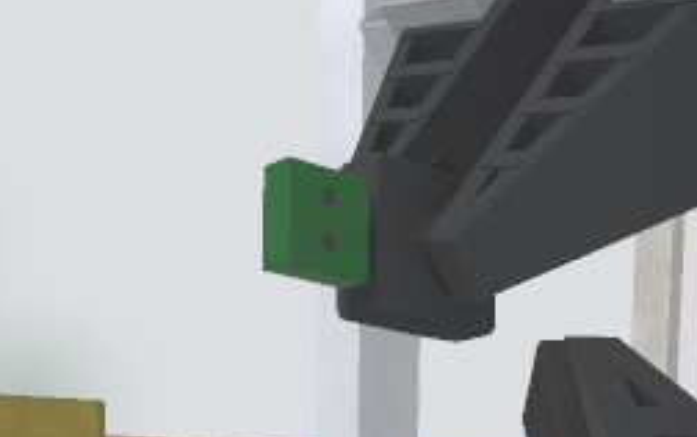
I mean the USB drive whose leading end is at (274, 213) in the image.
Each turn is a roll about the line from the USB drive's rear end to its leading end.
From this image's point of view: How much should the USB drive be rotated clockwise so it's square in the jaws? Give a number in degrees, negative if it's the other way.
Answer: 14

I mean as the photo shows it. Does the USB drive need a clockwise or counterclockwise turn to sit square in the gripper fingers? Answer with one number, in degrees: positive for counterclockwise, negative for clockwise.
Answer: -14

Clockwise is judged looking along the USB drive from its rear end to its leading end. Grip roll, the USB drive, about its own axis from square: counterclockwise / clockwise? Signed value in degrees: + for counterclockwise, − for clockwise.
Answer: -14

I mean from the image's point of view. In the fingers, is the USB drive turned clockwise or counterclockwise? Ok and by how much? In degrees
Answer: 14° counterclockwise
